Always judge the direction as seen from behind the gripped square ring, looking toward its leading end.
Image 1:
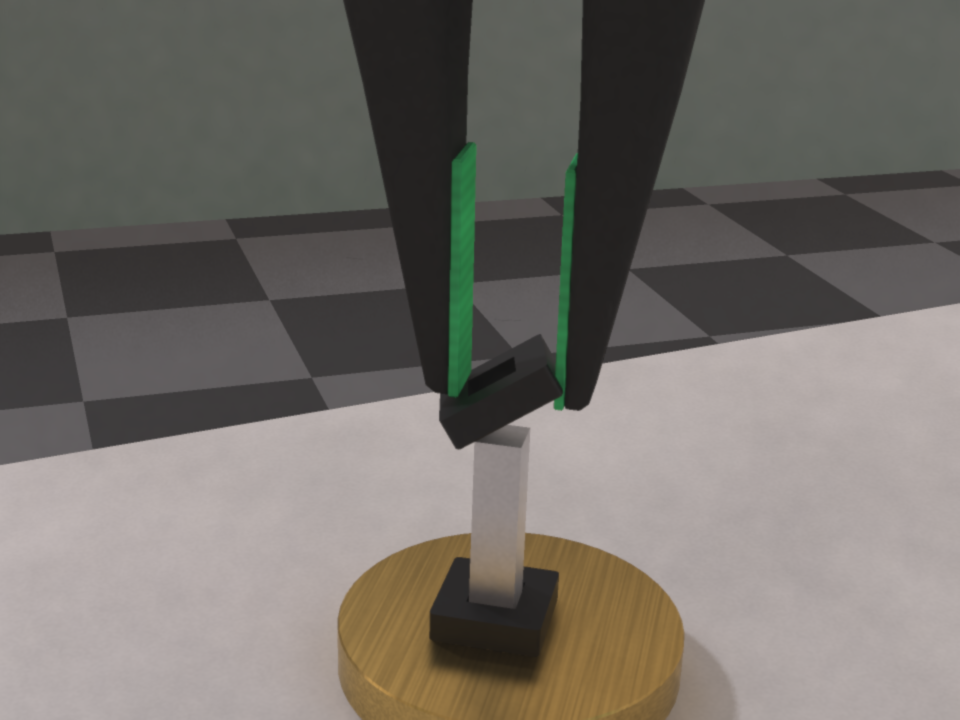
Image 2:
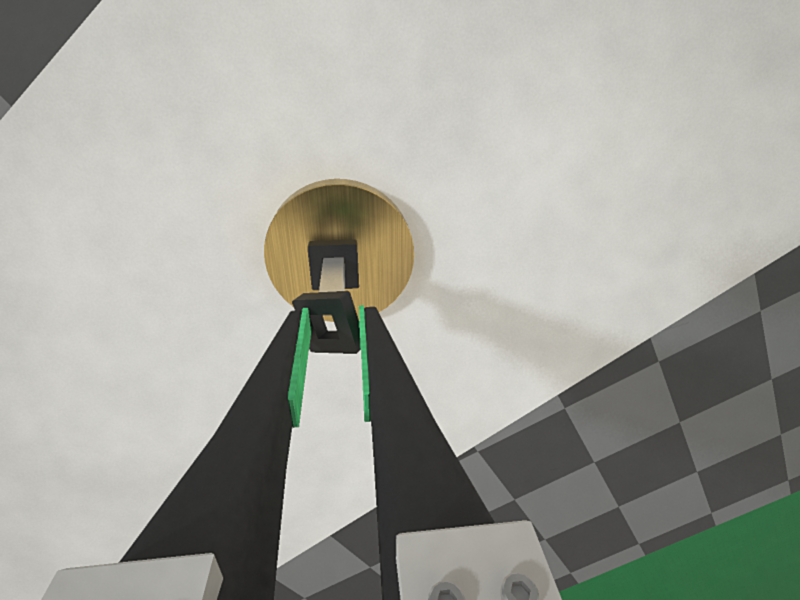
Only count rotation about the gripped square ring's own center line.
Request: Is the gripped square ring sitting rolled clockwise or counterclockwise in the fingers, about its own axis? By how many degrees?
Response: Counterclockwise, 16°
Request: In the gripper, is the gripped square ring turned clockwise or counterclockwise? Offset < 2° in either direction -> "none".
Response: Counterclockwise
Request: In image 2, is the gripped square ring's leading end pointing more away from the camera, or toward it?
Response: Away
